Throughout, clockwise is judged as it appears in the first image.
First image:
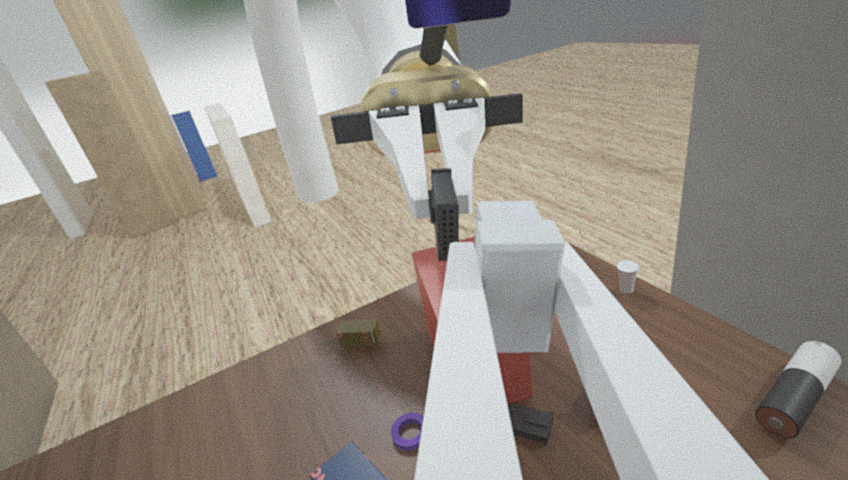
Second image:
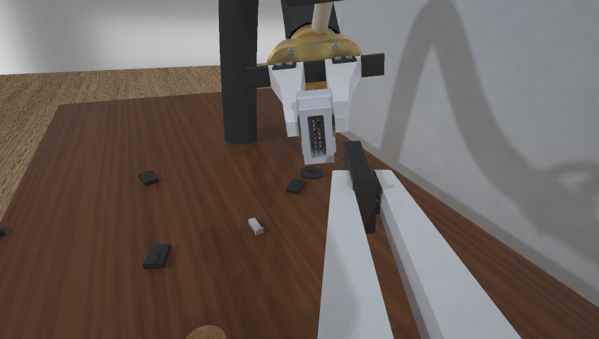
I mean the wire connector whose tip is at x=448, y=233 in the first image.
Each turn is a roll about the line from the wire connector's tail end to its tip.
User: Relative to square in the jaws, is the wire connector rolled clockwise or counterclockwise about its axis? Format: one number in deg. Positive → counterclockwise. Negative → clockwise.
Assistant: -4
